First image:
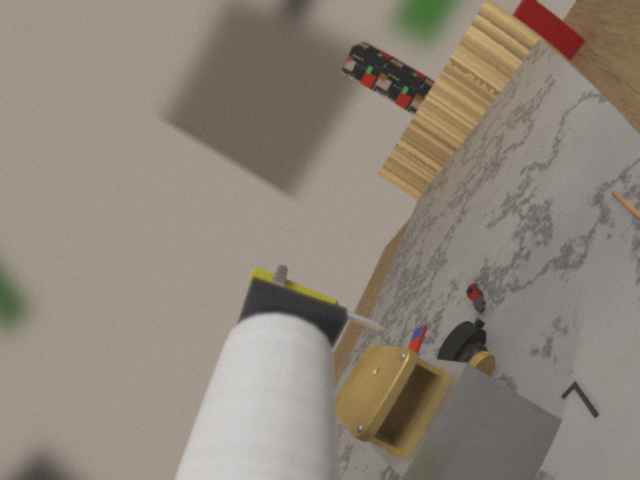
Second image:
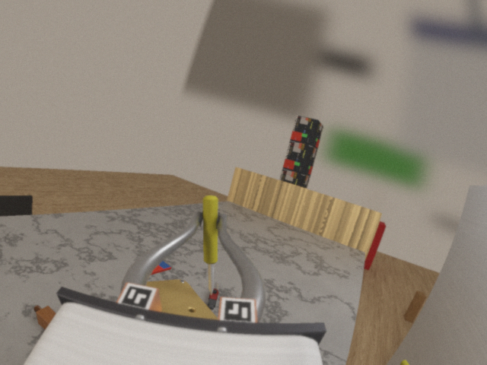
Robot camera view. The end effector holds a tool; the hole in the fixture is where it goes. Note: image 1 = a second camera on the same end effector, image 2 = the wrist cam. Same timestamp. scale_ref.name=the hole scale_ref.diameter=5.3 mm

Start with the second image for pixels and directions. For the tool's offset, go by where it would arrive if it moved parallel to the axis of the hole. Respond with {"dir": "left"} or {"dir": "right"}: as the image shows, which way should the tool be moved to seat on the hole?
{"dir": "left"}
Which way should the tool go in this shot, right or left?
It should go left.
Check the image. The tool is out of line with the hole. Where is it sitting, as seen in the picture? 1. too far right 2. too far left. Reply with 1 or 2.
1
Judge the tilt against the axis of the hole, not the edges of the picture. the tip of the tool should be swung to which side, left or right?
left
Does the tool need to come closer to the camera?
Yes.
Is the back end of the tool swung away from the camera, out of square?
Yes
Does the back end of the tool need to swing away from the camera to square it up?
No
